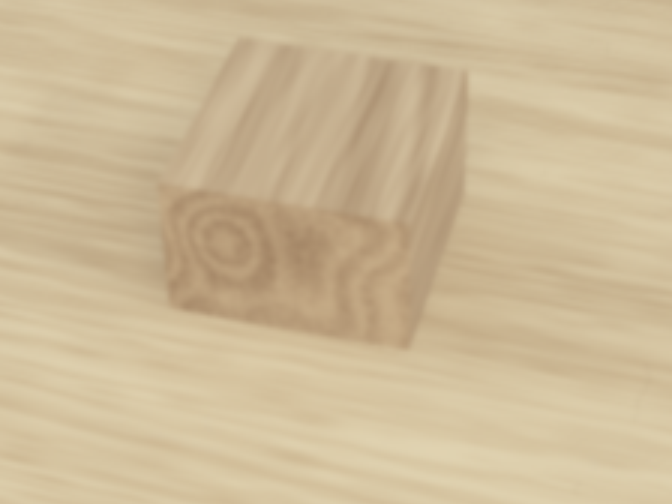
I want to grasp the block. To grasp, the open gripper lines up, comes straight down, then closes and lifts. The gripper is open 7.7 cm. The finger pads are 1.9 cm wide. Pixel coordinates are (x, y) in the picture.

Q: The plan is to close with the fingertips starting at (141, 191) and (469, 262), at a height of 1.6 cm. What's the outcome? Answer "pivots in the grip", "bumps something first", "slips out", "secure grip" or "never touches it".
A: secure grip
